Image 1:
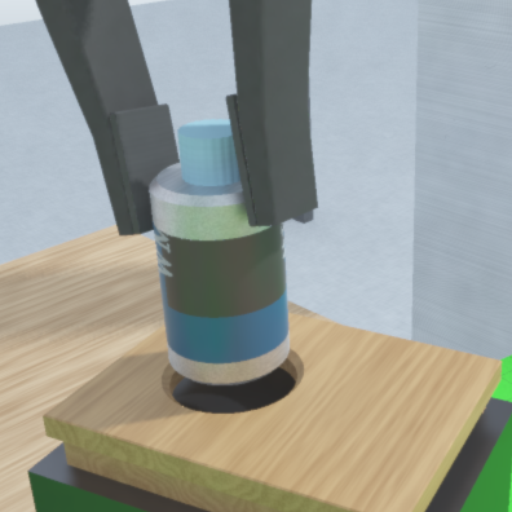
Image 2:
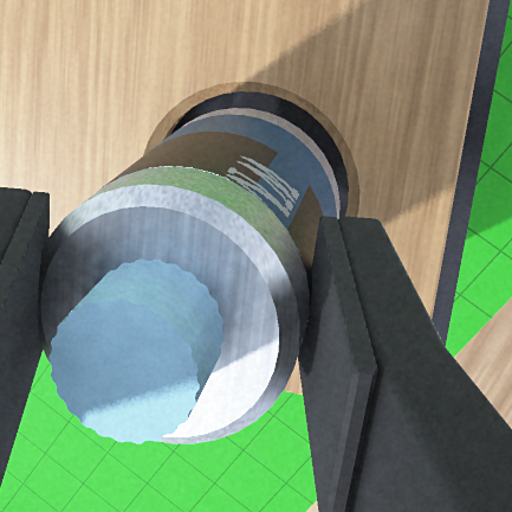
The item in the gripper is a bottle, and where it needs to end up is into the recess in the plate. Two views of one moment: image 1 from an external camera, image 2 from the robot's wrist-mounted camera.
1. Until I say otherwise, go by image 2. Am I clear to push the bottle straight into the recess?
Yes. It's lined up and straight, so push it straight in.
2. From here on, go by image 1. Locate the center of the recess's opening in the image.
[233, 372]
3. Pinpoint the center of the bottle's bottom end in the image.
[230, 356]
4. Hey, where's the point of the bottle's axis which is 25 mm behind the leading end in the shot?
[223, 275]
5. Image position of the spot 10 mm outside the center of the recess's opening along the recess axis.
[231, 341]
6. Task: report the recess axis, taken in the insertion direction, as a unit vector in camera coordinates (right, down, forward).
[0.00, 0.91, 0.42]
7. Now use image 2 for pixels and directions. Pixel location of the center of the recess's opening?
[245, 192]
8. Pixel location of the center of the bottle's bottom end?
[242, 200]
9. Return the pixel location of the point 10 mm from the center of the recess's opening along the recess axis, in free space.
[233, 208]
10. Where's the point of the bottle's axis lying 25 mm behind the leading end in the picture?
[209, 247]
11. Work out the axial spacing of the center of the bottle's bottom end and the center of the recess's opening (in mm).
5.0
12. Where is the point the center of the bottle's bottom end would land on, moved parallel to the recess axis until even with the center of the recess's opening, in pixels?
[248, 193]
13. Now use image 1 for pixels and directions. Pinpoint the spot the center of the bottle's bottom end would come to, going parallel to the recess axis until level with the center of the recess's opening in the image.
[231, 372]
